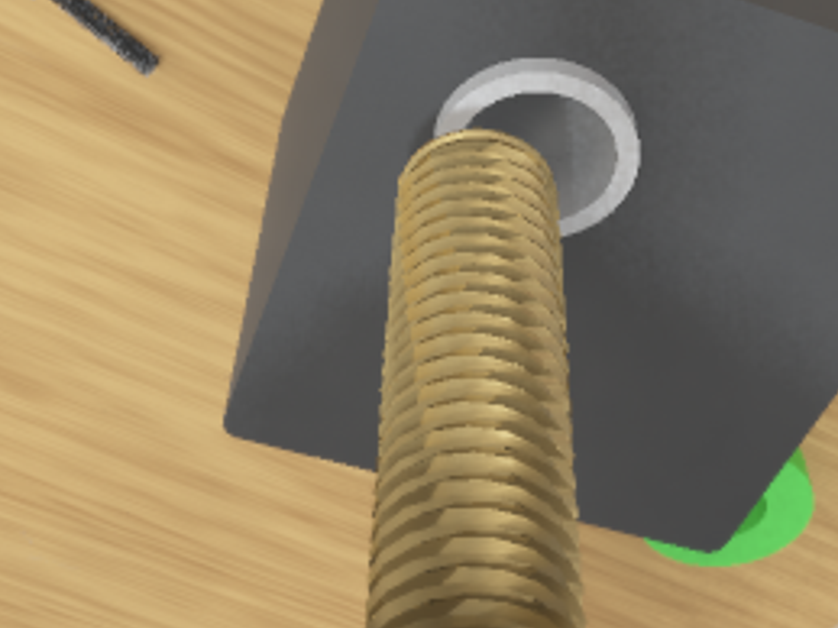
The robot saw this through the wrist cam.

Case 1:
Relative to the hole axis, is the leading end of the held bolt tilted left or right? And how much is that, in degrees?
Right, 0.3°
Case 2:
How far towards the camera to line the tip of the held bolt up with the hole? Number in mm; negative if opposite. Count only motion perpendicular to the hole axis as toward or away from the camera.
-2.6
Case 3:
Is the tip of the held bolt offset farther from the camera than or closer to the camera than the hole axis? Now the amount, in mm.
Closer, 2.6 mm
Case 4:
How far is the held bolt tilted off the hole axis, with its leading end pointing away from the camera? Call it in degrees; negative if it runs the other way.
-0.3
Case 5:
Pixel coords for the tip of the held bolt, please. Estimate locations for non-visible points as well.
(477, 189)
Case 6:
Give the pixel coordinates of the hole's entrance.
(536, 159)
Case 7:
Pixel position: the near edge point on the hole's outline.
(535, 91)
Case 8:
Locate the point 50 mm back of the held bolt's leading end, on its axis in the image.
(475, 507)
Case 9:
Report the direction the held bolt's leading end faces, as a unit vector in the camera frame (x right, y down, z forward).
[0.01, -0.60, 0.80]
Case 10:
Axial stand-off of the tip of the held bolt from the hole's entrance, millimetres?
9.4 mm
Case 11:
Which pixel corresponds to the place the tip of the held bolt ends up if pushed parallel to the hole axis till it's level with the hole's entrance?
(477, 145)
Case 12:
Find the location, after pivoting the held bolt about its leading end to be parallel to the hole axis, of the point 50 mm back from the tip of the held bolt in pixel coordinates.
(477, 506)
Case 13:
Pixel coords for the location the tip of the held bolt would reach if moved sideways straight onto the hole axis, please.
(538, 204)
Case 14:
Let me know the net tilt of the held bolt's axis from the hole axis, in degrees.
0.4°
